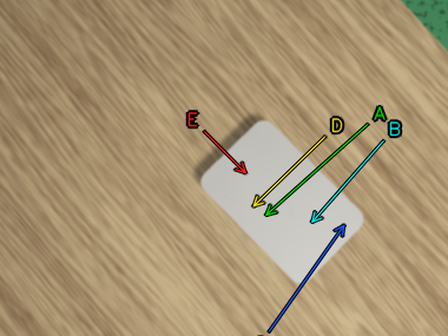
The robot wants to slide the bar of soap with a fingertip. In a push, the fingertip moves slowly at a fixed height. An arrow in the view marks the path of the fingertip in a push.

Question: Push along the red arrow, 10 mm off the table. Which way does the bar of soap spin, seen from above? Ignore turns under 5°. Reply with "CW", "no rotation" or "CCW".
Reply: no rotation
